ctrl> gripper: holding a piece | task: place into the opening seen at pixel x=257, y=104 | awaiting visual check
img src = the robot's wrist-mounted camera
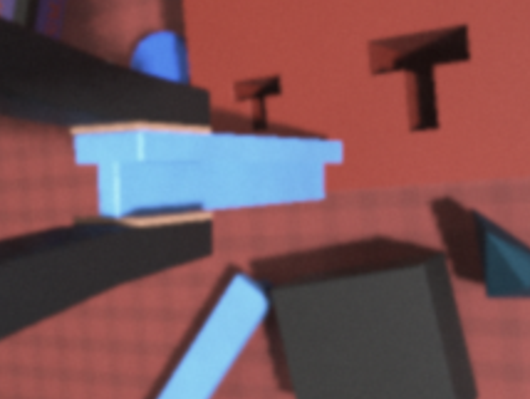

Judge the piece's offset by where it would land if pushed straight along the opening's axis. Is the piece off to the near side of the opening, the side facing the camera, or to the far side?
near
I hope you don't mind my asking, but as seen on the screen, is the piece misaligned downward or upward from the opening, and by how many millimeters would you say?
Downward, 18.5 mm
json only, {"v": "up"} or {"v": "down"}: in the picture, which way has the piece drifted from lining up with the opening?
{"v": "down"}
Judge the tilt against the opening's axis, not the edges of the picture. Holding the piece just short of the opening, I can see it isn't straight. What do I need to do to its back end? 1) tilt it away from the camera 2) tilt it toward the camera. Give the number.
2
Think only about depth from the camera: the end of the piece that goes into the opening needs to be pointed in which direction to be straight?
Away from the camera
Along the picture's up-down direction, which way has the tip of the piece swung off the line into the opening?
Downward
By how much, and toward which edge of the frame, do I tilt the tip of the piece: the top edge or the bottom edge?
1.8° toward the top edge
